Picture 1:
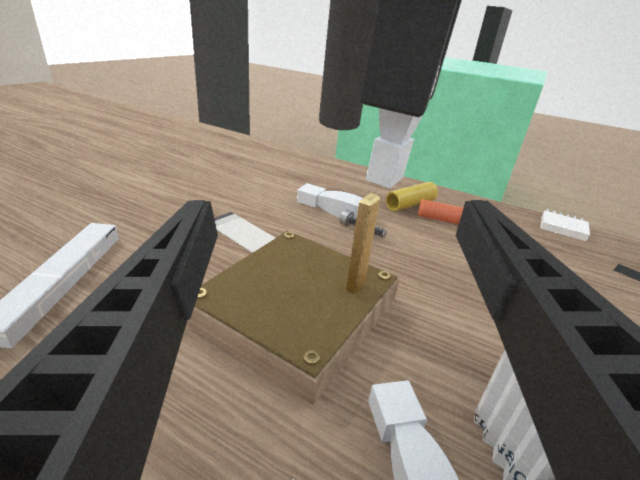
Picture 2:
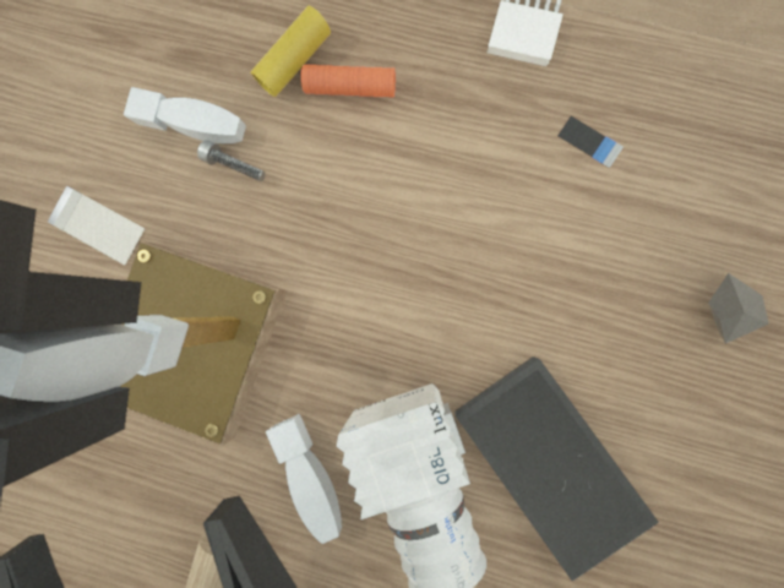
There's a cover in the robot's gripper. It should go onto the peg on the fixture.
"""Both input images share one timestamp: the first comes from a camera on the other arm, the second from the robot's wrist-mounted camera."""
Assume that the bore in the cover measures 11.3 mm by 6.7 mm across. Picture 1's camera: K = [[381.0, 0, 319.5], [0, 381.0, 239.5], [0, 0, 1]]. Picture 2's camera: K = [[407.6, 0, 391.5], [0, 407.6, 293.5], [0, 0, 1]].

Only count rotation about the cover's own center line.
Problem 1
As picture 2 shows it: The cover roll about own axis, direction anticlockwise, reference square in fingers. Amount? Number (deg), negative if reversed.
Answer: -11

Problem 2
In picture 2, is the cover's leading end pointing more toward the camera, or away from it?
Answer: Away

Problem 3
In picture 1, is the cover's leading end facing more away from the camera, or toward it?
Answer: Away

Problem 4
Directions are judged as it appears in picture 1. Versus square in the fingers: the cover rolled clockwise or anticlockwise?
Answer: Clockwise

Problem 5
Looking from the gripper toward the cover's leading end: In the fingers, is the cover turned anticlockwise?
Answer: No
